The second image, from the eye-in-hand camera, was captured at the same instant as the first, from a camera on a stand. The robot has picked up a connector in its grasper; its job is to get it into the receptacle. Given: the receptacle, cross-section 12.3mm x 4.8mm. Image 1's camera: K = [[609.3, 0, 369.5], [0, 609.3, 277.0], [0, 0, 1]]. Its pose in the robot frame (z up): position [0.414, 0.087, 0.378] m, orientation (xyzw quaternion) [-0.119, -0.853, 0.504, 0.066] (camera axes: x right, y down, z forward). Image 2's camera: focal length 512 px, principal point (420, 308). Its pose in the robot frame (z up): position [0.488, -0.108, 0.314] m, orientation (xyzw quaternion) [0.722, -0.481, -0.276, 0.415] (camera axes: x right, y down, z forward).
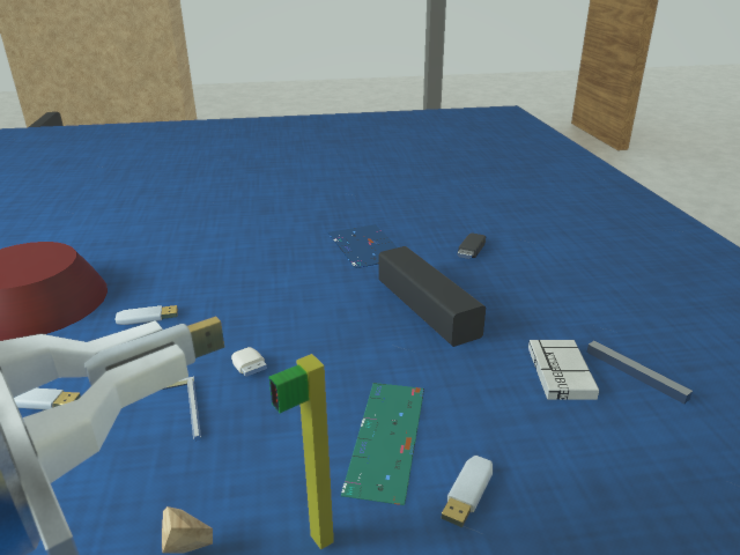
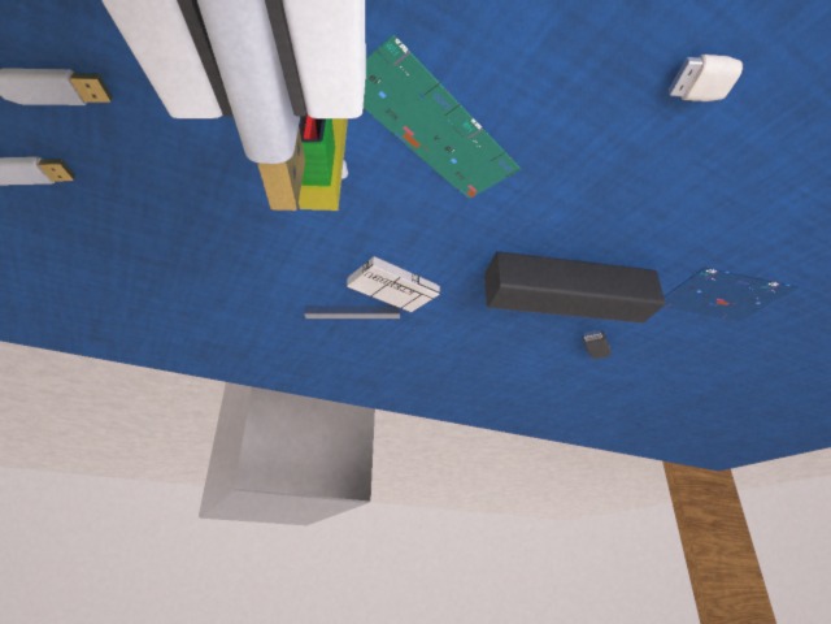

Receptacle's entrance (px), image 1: (274, 395)
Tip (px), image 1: (220, 331)
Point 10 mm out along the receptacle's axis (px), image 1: (252, 404)
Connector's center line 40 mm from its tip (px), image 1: (111, 370)
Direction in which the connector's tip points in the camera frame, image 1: [0.82, -0.29, 0.50]
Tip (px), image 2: (288, 184)
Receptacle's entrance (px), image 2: (312, 121)
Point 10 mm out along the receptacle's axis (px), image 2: (306, 85)
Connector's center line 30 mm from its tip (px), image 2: (248, 13)
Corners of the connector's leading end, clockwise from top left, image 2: (280, 159), (305, 160), (297, 211), (270, 210)
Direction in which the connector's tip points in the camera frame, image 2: [-0.05, 0.51, 0.86]
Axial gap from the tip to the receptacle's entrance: 17.9 mm
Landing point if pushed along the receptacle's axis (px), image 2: (303, 246)
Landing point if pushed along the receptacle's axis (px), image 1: (263, 316)
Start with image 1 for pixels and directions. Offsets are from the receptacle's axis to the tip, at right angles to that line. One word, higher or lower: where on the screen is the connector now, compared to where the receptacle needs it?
higher
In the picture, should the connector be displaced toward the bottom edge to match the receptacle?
Yes
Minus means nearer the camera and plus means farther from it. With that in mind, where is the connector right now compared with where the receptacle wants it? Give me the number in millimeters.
-21.3 mm
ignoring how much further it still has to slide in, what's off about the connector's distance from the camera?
it's too close
